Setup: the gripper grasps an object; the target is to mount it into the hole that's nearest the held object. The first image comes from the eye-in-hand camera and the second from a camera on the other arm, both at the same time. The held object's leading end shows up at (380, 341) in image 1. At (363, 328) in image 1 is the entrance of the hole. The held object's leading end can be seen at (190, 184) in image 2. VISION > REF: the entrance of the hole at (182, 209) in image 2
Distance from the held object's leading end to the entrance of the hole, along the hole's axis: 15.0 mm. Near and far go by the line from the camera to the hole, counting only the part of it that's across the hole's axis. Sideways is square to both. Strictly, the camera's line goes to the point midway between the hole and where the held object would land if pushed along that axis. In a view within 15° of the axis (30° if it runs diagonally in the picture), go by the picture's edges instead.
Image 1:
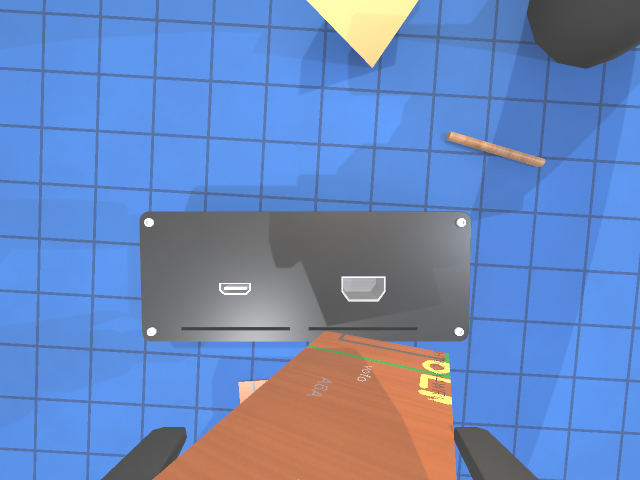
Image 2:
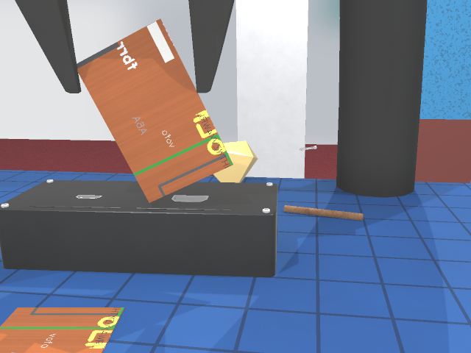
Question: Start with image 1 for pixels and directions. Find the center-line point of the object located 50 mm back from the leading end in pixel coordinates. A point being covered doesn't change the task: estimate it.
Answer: (340, 414)
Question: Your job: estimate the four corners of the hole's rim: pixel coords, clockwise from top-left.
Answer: (311, 327), (415, 327), (415, 330), (311, 330)
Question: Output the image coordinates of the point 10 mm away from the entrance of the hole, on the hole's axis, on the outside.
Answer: (366, 337)
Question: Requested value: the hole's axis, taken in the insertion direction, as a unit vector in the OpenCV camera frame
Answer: [0.00, -0.04, 1.00]
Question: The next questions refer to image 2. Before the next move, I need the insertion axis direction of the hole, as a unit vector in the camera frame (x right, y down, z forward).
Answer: [0.01, 0.97, 0.25]
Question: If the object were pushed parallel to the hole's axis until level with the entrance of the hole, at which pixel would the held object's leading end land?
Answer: (191, 209)
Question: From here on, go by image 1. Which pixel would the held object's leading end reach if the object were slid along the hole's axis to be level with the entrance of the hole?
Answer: (373, 328)
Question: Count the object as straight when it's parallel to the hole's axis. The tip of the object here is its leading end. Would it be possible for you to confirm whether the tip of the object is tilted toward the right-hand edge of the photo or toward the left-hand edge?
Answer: It is tilted toward the right-hand edge.
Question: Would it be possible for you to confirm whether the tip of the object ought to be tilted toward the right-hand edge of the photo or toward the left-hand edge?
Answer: It ought to be tilted toward the left-hand edge.
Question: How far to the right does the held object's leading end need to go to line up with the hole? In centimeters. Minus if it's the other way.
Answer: -0.48
